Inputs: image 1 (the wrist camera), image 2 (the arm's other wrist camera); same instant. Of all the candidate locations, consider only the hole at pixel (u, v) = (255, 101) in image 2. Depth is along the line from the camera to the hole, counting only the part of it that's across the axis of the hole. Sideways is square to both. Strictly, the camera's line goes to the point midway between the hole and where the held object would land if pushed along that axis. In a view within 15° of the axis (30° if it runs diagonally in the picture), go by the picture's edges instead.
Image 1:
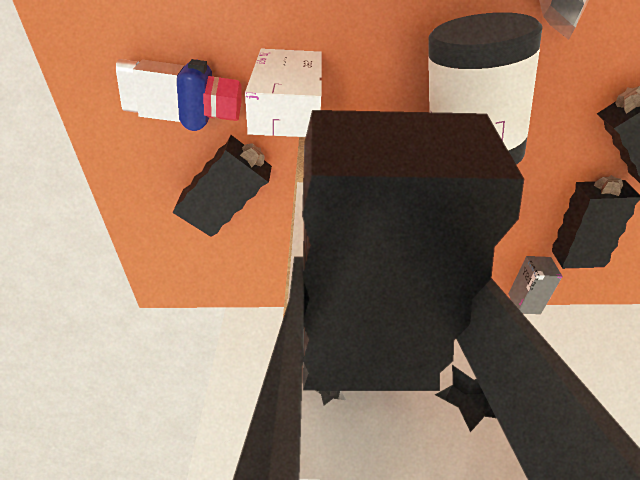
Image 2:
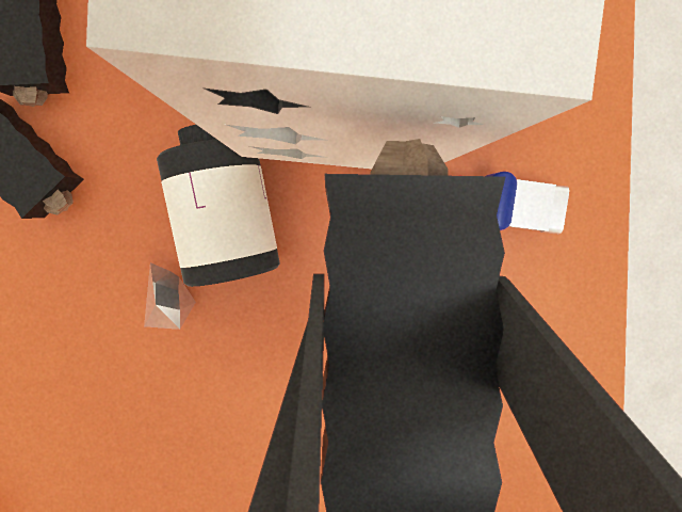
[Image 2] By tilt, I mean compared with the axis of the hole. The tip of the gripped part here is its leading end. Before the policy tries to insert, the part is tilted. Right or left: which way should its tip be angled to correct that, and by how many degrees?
Right, 4 degrees
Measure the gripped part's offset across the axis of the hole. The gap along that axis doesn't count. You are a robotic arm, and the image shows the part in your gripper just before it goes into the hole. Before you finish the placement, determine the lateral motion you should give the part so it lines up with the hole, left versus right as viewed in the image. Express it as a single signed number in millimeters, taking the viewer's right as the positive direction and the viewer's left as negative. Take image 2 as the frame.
-34.1 mm
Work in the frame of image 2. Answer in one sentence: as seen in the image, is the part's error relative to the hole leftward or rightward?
Its error is rightward.
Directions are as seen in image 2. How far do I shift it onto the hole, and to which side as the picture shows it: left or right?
34.1 mm to the left
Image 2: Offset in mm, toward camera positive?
-4.5 mm
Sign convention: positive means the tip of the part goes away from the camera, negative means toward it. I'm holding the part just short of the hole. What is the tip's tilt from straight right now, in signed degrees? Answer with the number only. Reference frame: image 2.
5
